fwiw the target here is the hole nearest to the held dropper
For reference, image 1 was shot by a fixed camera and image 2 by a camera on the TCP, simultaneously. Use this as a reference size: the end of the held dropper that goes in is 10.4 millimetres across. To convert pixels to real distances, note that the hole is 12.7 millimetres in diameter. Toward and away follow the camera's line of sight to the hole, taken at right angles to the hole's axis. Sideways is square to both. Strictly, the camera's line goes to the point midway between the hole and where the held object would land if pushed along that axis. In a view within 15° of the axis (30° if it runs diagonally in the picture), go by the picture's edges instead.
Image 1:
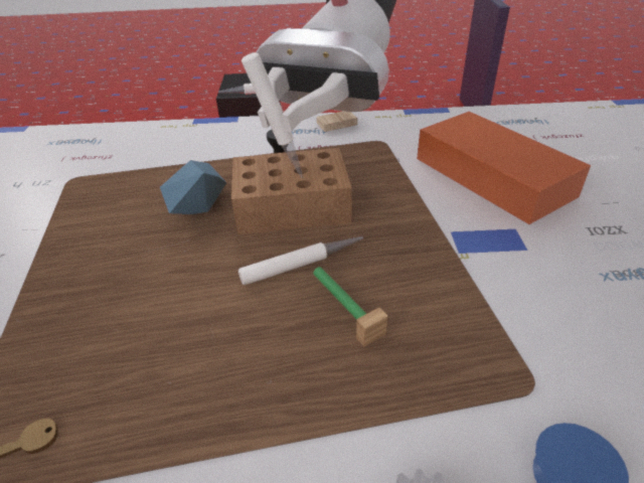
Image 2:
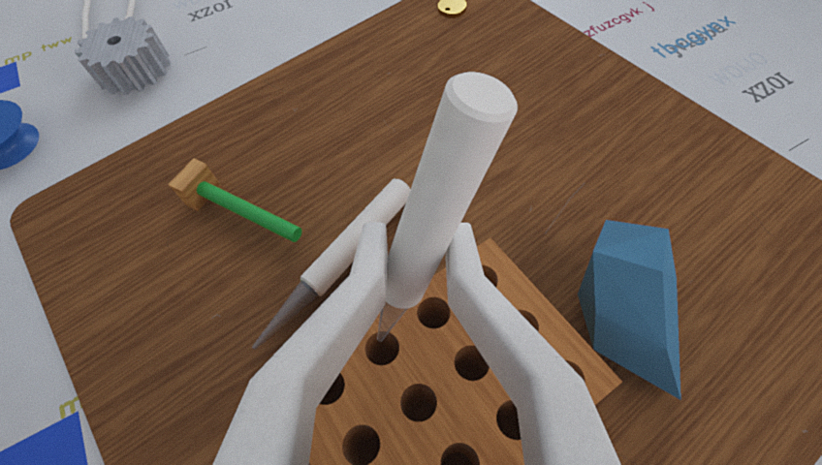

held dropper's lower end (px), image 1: (302, 177)
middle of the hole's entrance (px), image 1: (303, 184)
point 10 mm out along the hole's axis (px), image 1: (302, 174)
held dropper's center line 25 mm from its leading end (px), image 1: (291, 152)
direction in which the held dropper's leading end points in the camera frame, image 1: [0.33, 0.75, 0.58]
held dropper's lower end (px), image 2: (379, 339)
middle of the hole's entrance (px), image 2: (382, 348)
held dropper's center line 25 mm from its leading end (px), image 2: (393, 306)
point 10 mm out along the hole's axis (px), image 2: (379, 339)
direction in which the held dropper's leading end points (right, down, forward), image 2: [-0.23, 0.59, 0.77]
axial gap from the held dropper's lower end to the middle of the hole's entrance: 7.2 mm
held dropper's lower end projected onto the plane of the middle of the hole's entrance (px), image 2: (382, 344)
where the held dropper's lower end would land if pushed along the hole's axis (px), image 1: (302, 184)
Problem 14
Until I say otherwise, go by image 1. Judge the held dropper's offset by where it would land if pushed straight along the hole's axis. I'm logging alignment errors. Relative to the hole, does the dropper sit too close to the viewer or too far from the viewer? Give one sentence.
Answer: It sits too close to the viewer.
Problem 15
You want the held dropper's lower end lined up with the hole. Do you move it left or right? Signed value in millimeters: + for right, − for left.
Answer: 0.6
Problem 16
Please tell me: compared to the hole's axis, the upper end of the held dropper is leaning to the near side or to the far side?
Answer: far side
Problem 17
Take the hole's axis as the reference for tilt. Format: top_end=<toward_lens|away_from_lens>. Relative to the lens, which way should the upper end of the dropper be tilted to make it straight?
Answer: top_end=toward_lens
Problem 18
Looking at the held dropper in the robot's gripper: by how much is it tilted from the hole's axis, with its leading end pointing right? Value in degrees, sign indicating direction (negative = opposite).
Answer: 17
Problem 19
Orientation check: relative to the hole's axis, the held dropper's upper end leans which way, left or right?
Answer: left
